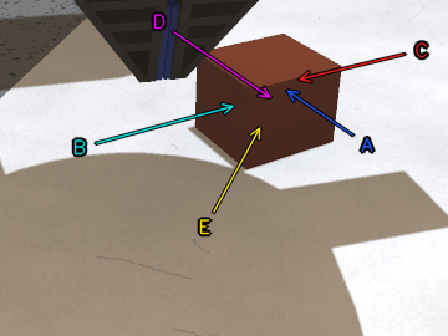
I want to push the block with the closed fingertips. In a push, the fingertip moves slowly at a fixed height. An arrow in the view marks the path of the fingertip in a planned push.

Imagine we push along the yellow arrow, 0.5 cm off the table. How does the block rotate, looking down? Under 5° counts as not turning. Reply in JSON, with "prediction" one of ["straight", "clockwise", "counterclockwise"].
{"prediction": "straight"}
